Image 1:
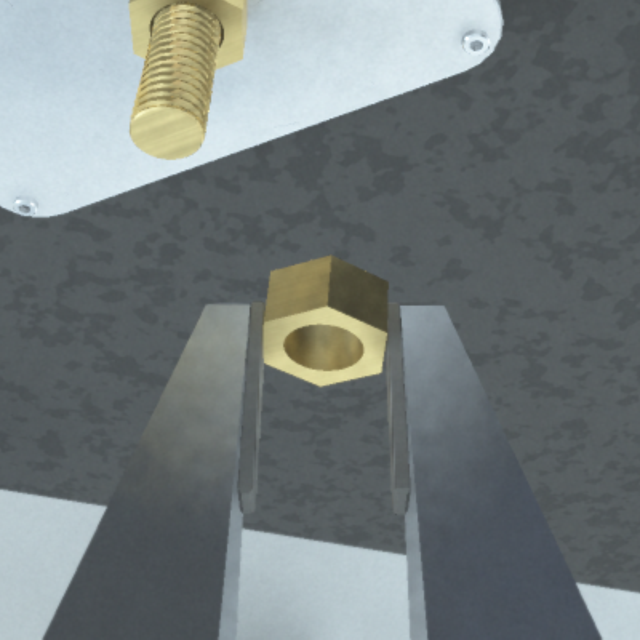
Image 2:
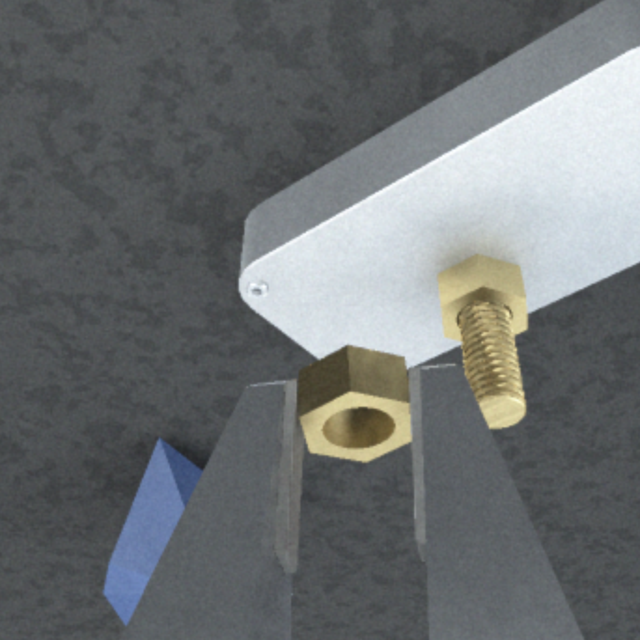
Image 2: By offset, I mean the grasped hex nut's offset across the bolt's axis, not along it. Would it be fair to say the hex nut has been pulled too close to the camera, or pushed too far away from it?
pulled
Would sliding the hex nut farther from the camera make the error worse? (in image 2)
No
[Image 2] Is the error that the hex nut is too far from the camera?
No
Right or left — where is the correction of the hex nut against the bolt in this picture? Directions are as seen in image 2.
Right
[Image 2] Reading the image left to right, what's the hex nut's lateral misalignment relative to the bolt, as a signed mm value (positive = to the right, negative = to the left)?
-22.6 mm
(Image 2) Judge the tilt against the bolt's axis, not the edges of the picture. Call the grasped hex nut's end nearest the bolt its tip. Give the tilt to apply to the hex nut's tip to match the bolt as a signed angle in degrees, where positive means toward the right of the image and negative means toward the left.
+2.7°
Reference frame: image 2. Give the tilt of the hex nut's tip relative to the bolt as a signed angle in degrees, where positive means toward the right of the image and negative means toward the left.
-2.7°
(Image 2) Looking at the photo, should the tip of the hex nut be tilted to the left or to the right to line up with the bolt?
To the right.
